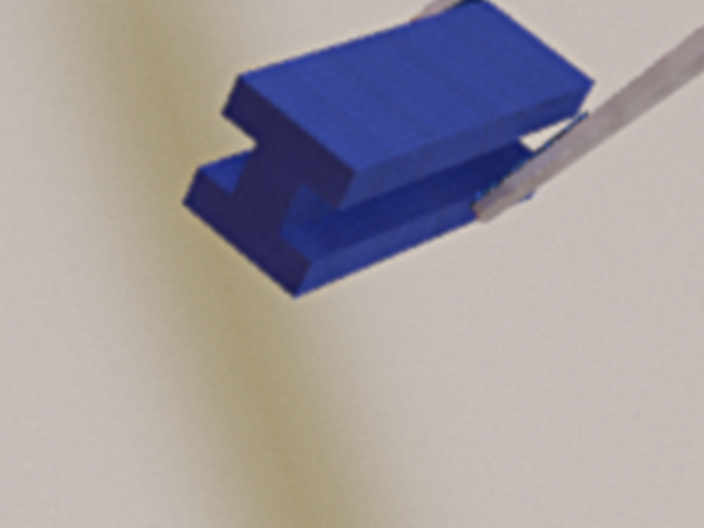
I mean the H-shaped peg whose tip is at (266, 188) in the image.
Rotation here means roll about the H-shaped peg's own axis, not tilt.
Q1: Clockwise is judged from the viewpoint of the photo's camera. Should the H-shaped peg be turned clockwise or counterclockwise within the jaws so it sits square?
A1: clockwise
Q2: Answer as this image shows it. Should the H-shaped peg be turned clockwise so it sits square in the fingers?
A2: yes
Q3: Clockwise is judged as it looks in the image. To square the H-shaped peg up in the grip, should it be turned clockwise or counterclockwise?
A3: clockwise
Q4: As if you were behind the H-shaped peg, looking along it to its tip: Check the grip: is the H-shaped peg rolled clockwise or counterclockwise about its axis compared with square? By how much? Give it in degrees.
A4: 8 degrees clockwise
